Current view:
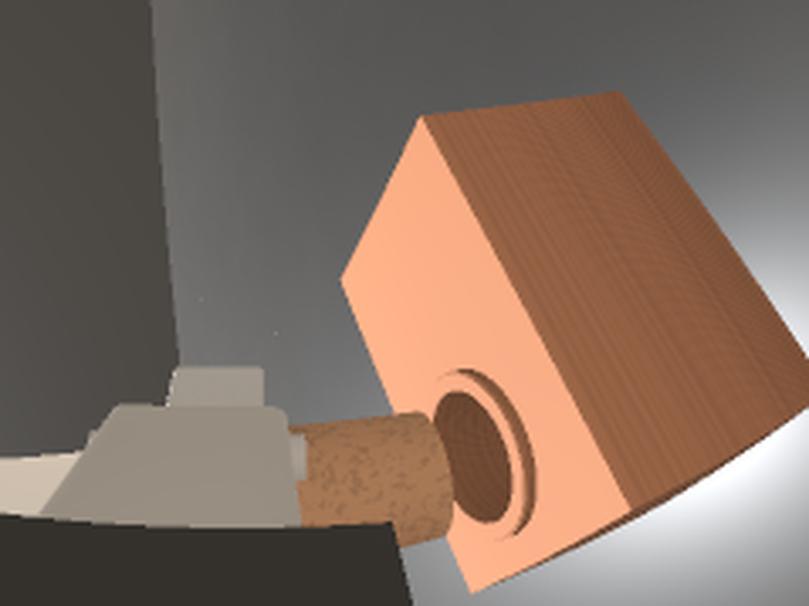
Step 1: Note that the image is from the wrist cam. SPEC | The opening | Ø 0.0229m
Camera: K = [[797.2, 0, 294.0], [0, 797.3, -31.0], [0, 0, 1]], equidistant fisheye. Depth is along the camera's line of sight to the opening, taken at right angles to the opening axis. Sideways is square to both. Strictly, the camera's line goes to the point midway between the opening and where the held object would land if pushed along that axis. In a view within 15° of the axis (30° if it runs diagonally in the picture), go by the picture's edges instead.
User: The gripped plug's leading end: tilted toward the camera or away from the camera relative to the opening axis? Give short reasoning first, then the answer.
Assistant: If it were straight, the gripped plug would be seen about 65° from end-on
It's seen about 73° from end-on
Its back end leans 73 - 65 = 8° away from the camera, so its leading end points toward the camera
=> Toward
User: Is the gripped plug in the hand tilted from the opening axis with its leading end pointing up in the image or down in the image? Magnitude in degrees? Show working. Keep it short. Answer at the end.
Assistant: Leading end at [428, 474]
10 mm back along its center line: [363, 487]
If it were straight, that would be at [367, 492]
The difference has a component of 6.3 px up in the image
At about 6.5 px/mm, that's 6.3 / 6.5 = 1.0 mm
Its back end leans asin(1.0 / 10) = 6° that way, so its leading end points down in the image
=> Down, 6 degrees
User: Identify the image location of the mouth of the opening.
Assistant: [469, 457]
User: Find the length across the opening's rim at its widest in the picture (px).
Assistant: 138 px
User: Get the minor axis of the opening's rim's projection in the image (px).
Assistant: 71 px
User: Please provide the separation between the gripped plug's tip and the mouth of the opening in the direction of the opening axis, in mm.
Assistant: 8.3 mm
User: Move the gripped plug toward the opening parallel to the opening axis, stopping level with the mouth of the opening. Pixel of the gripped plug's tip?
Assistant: [475, 459]
